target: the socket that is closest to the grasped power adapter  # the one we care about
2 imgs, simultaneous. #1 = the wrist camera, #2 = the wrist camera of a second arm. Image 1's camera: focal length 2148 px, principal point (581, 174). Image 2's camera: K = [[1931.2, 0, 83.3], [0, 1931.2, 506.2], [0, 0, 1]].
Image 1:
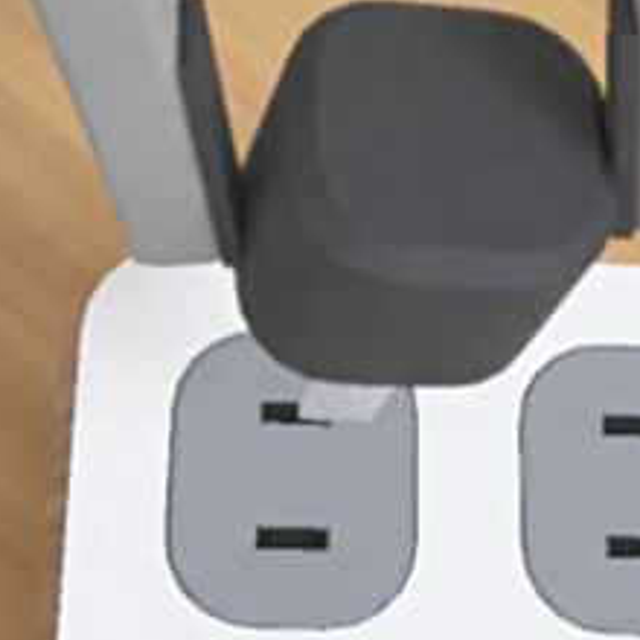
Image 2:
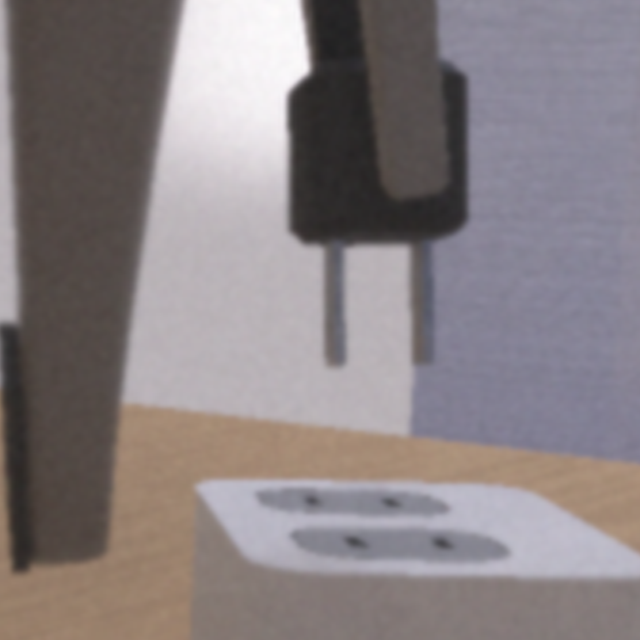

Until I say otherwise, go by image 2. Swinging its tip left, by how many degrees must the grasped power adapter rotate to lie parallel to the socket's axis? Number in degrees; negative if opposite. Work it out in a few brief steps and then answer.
Tip at (379, 366)
20 mm back along its center line: (377, 224)
If it were straight, that would be at (387, 224)
The difference has a component of 10.5 px left
At about 7.19 px/mm, that's 10.5 / 7.19 = 1.5 mm
Its top leans asin(1.5 / 20) = 4° that way, so its tip points right
Answer: 4
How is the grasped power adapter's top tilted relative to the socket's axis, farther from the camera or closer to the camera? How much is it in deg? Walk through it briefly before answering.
If it were straight, the grasped power adapter would be seen about 84° from end-on
It's seen about 91° from end-on
Its top leans 91 - 84 = 7° farther from the camera, so its tip points closer to the camera
Answer: farther, 7°
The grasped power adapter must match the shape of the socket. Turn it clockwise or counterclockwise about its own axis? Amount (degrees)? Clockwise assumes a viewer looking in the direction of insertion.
clockwise, 3°
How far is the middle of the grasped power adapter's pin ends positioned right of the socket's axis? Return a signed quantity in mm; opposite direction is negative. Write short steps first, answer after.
Tip at (379, 366), socket at (399, 543)
Gap along the axis ≈ 25.3 mm
Pushed straight in, it lands at (369, 541)
Its miss has a component of 30.3 px left
Scale that way ≈ 7.04 px/mm
Offset = 30.3 / 7.04 = 4.3 mm
Answer: -4.3
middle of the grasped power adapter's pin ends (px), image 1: (330, 346)
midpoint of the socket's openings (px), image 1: (294, 475)
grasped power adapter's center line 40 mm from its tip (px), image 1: (455, 137)
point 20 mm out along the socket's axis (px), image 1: (311, 409)
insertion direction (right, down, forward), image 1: [-0.20, 0.42, 0.89]
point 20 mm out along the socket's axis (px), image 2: (407, 405)
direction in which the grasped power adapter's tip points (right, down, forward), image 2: [0.02, 1.00, 0.04]
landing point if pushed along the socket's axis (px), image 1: (307, 434)
